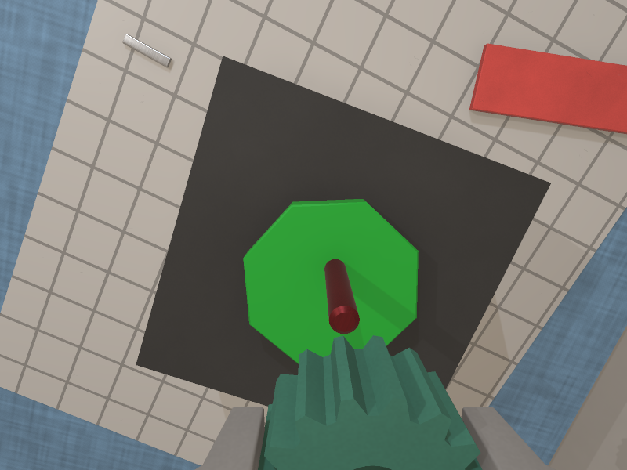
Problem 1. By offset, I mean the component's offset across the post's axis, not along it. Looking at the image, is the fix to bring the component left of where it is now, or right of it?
The fix is to bring it right.
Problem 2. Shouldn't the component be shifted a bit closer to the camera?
Yes
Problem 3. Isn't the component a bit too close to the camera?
No
